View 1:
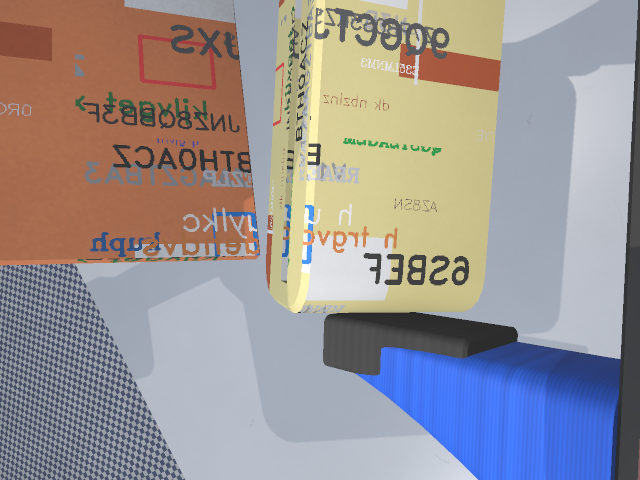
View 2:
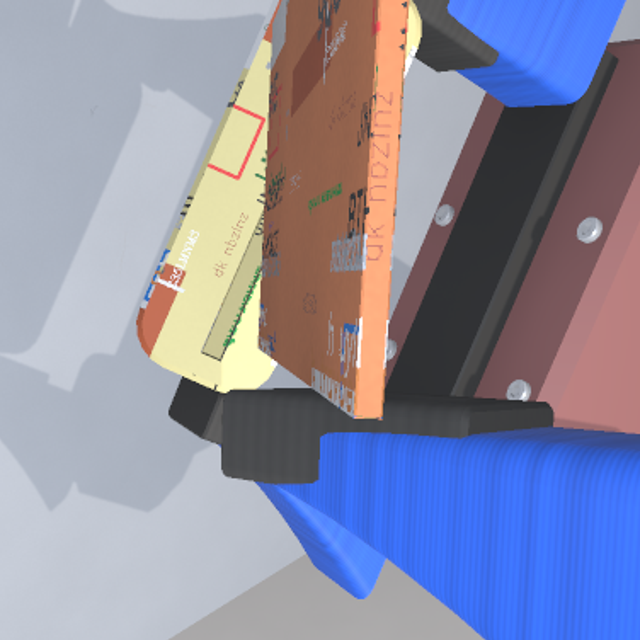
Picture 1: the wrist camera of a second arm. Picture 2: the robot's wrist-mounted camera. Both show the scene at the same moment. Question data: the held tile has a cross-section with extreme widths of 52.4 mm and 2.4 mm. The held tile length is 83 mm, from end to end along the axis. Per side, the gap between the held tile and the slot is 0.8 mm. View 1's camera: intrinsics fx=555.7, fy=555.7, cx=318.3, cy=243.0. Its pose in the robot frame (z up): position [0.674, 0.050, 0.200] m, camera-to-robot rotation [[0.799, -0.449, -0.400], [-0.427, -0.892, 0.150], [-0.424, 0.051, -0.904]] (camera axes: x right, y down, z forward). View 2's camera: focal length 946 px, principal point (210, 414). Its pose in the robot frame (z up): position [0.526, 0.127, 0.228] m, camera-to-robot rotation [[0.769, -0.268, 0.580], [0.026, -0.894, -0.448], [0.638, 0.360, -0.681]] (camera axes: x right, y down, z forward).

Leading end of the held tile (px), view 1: (243, 116)
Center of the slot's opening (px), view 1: (291, 133)
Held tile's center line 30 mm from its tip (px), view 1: (58, 100)
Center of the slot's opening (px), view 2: (273, 215)
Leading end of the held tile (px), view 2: (272, 190)
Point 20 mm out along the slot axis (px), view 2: (281, 197)
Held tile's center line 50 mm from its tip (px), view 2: (320, 147)
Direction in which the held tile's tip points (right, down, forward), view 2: [-0.05, -0.14, 0.99]
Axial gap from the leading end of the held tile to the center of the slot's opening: 8.5 mm
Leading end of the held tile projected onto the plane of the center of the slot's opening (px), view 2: (269, 198)
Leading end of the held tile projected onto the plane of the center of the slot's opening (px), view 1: (289, 121)
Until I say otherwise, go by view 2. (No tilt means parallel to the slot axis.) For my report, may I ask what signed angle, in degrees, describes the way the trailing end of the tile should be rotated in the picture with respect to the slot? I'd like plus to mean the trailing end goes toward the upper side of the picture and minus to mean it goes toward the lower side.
+3.8°
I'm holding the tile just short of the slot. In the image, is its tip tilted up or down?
Up
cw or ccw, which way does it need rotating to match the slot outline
cw
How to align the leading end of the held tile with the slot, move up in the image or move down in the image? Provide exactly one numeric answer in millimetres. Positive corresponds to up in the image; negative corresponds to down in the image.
-3.0
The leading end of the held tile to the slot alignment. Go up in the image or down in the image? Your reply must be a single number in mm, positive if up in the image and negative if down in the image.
-3.0
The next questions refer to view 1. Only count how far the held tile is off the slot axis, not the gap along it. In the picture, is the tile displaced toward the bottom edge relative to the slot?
No
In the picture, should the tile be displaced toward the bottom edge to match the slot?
Yes
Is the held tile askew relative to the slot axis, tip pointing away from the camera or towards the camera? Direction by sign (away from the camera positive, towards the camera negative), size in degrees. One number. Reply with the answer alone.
4.4
